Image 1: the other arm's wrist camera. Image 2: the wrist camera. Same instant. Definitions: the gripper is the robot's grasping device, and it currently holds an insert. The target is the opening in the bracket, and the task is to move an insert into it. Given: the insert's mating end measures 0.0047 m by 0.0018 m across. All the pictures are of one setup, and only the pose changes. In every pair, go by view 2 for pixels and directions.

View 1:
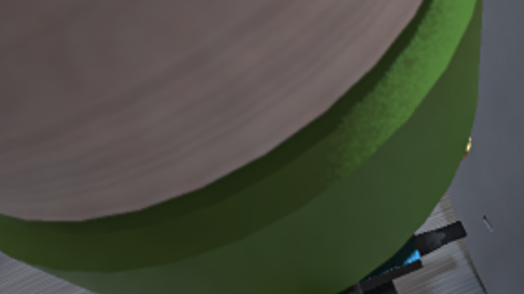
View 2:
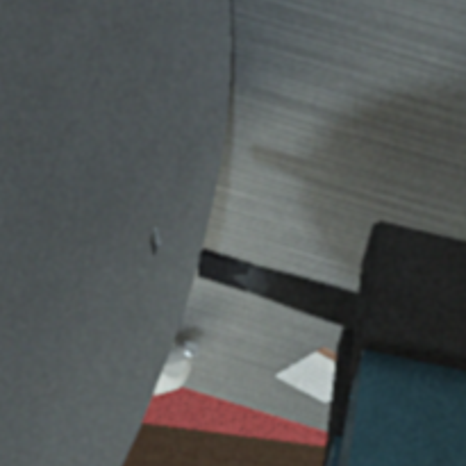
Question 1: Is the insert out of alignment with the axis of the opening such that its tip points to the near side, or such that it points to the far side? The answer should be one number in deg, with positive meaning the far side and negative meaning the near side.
0.3
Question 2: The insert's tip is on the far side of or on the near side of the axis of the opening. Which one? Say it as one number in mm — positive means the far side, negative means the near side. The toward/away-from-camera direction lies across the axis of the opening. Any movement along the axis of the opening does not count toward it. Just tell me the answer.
0.9
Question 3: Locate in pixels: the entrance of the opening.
x=154, y=241

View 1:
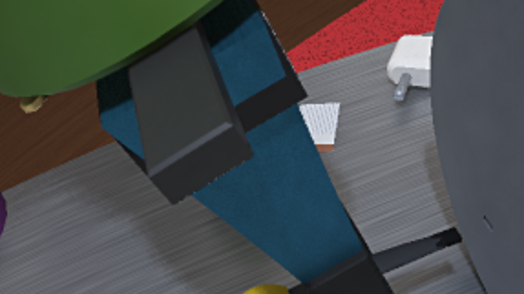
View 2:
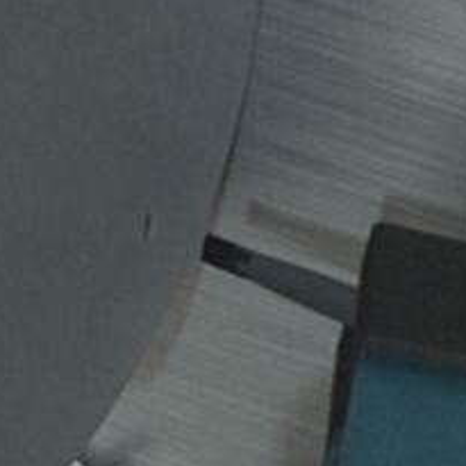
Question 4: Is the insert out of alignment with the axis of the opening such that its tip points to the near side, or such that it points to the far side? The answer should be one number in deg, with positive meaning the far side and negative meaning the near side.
0.0
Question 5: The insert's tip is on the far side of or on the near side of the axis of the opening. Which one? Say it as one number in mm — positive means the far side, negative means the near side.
0.0
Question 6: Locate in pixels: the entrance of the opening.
x=149, y=225

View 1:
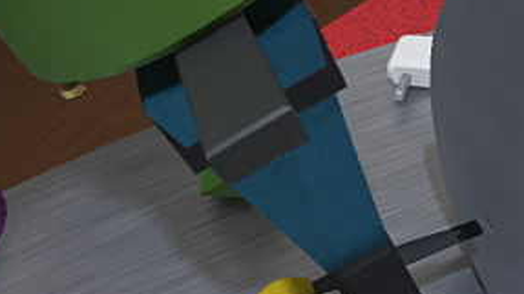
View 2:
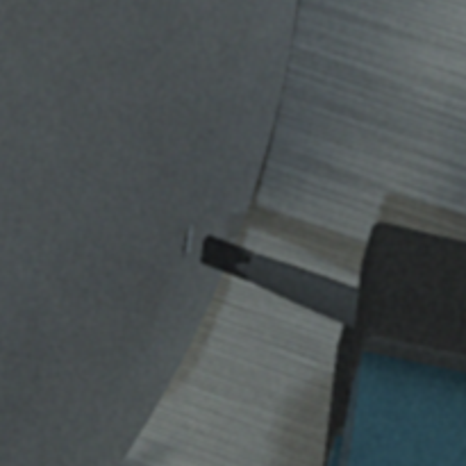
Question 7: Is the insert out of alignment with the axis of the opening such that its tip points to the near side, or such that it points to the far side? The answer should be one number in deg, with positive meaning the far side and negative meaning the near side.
-0.2
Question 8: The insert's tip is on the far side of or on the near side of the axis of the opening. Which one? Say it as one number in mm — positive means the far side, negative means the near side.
0.3
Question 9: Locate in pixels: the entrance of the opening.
x=187, y=241

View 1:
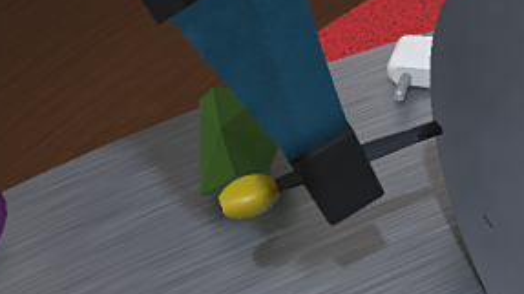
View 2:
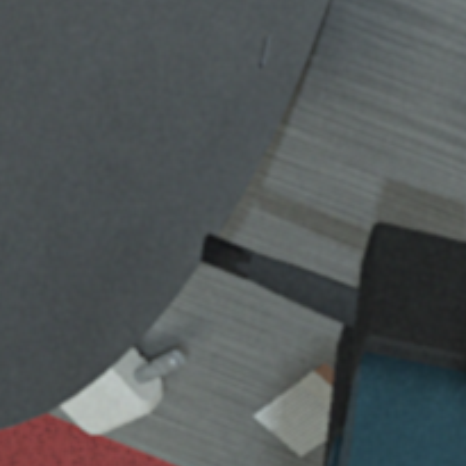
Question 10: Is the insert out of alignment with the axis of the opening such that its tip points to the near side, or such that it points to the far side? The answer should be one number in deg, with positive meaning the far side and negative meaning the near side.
1.6
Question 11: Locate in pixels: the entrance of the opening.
x=265, y=51

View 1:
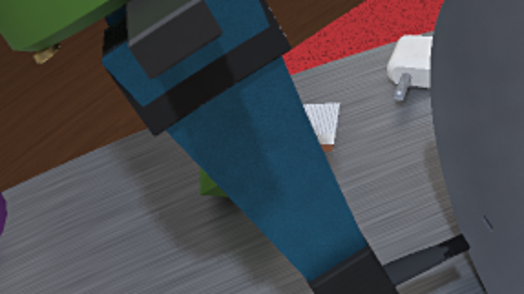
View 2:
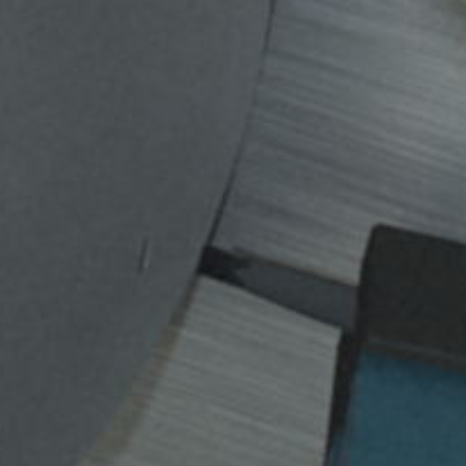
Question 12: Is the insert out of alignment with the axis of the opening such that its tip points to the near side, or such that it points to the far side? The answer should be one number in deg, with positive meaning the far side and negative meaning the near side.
-1.7
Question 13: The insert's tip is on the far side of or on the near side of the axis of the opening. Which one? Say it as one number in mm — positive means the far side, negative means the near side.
-0.3
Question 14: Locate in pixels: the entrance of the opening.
x=145, y=254
